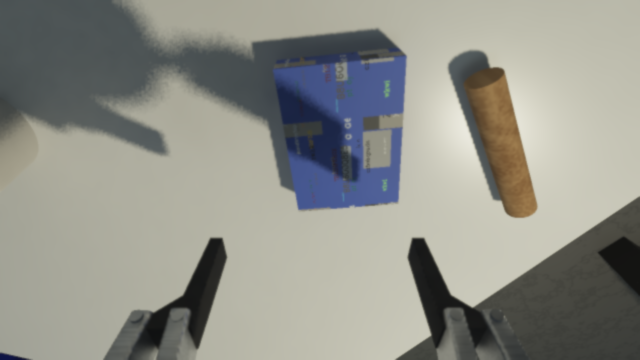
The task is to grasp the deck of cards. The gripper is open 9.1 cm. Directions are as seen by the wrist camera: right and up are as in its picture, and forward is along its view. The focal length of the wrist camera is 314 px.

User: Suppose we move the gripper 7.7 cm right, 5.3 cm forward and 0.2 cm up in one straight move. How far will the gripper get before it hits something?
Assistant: All the way
